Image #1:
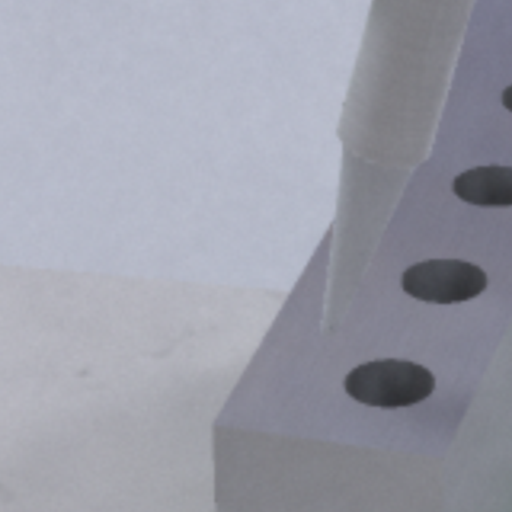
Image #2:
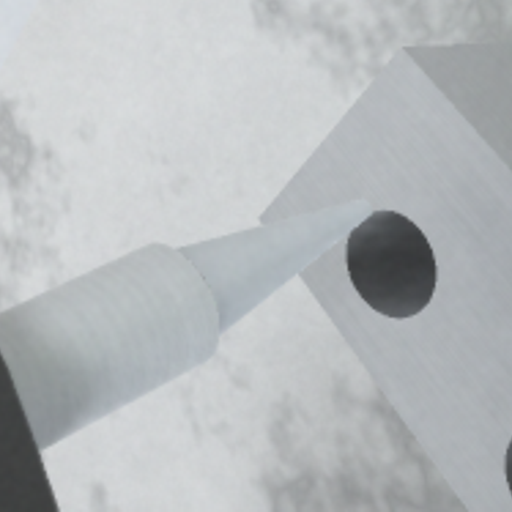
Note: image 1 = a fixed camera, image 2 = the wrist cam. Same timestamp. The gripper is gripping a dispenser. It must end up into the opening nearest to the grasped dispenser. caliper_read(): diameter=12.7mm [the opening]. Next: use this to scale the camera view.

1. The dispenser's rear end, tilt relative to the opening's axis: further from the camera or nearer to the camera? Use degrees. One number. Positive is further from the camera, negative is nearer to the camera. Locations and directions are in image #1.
2

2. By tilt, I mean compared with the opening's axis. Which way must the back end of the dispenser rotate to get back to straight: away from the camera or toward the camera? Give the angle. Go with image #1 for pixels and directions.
Toward the camera, 2°

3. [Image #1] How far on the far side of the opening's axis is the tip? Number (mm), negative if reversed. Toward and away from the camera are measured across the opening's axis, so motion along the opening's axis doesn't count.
-1.0

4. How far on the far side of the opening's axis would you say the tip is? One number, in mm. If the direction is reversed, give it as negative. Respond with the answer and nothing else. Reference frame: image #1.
-1.0

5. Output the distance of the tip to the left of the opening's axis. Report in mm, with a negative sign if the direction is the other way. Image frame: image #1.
8.3

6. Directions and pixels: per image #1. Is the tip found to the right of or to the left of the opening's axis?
left

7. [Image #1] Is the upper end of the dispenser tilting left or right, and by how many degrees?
Right, 15 degrees
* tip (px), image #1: [328, 333]
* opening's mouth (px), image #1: [389, 383]
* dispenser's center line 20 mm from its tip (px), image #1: [364, 208]
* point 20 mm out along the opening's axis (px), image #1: [388, 258]
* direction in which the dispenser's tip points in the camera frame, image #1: [-0.26, 0.85, 0.46]
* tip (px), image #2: [365, 207]
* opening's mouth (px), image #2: [390, 263]
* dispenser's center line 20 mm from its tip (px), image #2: [244, 268]
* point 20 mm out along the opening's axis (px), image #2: [283, 284]
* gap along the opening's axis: 8.7 mm
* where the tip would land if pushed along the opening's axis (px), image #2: [409, 200]
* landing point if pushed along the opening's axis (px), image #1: [329, 387]

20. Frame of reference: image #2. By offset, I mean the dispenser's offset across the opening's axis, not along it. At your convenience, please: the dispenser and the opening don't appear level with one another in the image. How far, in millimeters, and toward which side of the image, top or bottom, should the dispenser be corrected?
Toward the bottom, 6.7 mm

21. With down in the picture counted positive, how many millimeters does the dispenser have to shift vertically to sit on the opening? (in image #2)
6.7 mm
